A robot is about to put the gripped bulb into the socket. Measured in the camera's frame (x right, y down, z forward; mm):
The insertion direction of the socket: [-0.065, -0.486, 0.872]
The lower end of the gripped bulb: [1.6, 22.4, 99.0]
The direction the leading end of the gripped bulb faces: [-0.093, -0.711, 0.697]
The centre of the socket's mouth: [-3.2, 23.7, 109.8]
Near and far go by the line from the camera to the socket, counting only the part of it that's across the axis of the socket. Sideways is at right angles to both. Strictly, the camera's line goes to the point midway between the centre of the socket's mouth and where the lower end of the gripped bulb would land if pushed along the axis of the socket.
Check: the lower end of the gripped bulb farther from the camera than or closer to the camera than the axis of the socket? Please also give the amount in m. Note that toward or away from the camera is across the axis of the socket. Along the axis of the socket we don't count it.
0.0060 m closer
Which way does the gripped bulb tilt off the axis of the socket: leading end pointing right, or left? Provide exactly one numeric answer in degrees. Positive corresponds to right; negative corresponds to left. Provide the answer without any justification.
-1
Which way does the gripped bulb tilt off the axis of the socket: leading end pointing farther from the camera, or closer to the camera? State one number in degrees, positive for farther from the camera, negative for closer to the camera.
-16
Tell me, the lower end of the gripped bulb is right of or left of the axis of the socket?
right
